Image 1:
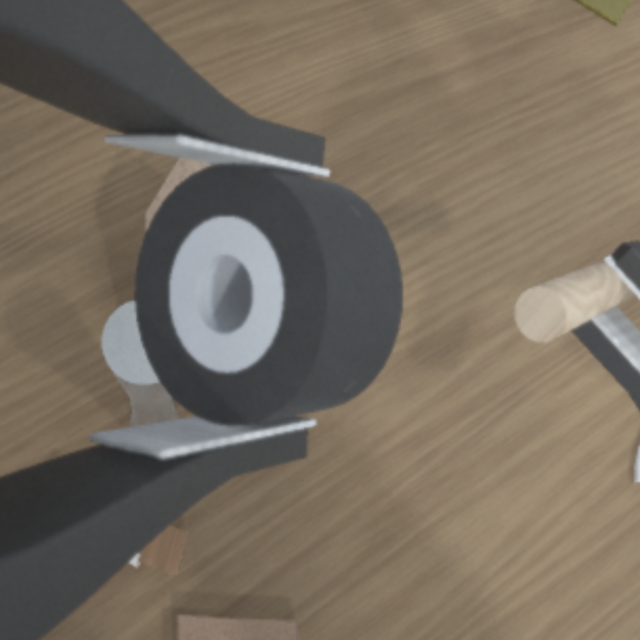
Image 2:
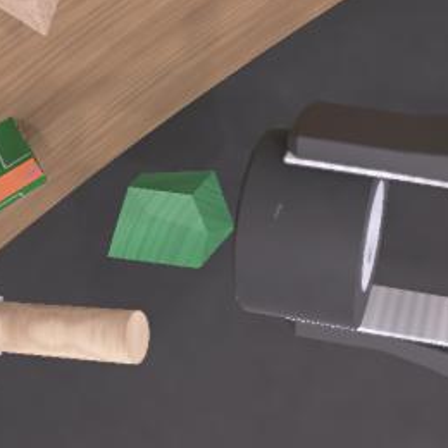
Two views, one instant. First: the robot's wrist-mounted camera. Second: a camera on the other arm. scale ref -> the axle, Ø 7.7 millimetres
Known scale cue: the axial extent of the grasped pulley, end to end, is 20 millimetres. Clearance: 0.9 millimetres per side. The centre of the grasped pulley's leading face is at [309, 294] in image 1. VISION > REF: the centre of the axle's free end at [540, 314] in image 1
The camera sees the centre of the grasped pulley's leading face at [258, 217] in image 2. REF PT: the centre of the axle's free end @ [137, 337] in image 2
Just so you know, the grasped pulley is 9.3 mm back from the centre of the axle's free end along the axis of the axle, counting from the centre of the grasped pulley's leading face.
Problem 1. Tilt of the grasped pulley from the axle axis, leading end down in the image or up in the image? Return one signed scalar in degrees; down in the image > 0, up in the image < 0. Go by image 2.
-7
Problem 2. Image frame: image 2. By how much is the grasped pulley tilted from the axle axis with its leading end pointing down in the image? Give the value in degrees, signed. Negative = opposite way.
-7
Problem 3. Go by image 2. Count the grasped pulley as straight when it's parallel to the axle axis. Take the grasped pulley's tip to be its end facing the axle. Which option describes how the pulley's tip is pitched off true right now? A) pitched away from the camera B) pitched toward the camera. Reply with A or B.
B
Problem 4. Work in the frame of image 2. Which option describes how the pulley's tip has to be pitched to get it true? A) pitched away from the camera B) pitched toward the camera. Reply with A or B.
A
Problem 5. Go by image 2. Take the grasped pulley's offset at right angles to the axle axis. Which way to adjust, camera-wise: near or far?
Near.
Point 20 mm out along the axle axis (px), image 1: [479, 342]
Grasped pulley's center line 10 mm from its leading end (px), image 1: [268, 294]
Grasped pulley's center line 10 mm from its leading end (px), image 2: [315, 226]
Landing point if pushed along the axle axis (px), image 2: [208, 216]
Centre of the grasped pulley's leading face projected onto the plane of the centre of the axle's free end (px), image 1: [343, 285]
